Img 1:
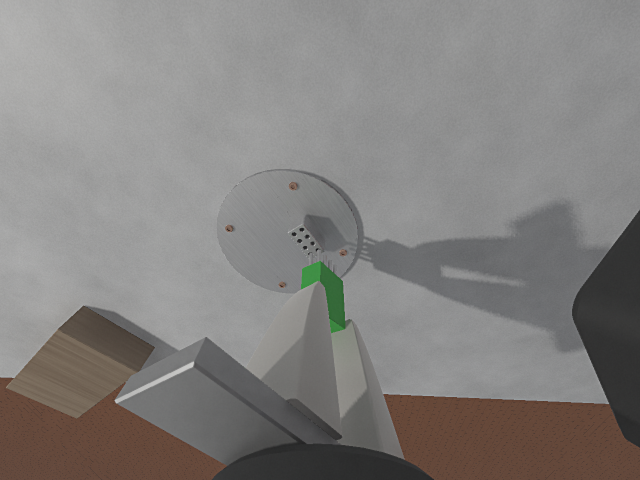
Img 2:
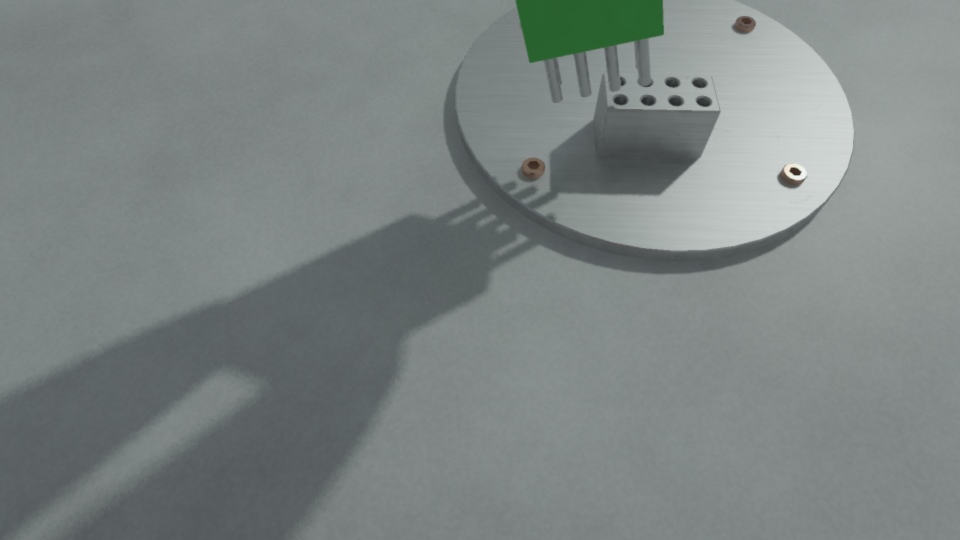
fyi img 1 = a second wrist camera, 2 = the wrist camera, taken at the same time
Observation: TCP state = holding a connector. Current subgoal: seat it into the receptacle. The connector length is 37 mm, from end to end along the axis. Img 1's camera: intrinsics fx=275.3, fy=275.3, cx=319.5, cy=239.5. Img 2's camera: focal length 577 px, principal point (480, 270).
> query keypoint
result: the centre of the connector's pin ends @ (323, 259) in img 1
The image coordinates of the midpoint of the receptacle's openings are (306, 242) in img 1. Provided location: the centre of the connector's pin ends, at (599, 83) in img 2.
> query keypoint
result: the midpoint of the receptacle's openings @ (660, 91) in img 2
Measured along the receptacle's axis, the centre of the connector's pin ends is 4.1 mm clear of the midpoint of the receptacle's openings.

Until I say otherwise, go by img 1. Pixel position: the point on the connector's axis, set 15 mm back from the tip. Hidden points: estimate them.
(323, 283)
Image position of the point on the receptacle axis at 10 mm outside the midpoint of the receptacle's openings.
(304, 252)
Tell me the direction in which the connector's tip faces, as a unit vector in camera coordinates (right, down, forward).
[0.01, -0.74, 0.68]
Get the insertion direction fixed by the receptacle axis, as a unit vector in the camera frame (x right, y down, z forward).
[0.05, -0.51, 0.86]
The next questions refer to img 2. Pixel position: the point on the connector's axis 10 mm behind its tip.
(592, 30)
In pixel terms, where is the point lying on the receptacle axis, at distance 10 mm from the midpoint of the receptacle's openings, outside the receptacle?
(674, 44)
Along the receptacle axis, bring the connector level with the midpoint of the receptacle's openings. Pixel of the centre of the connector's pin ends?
(595, 101)
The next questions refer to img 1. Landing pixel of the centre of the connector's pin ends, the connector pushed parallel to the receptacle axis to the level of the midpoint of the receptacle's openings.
(323, 255)
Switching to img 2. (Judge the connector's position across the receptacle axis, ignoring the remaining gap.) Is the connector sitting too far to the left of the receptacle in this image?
Yes
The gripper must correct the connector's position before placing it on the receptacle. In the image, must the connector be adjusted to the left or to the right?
To the right
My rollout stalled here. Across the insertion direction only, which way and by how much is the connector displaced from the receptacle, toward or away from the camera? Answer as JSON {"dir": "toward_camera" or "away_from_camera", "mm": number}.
{"dir": "toward_camera", "mm": 6.1}
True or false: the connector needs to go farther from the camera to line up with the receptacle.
True
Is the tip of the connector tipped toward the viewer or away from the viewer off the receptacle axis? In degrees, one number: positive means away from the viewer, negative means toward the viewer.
-4
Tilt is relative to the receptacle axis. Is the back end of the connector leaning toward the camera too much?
No
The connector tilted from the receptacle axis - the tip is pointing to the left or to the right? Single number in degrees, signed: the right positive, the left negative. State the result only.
16
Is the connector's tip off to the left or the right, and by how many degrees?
The right, 16°
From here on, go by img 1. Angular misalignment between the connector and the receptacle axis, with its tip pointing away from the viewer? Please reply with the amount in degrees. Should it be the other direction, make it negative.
-16
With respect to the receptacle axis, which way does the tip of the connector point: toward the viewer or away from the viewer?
Toward
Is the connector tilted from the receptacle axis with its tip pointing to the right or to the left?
Left
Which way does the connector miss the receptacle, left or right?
right
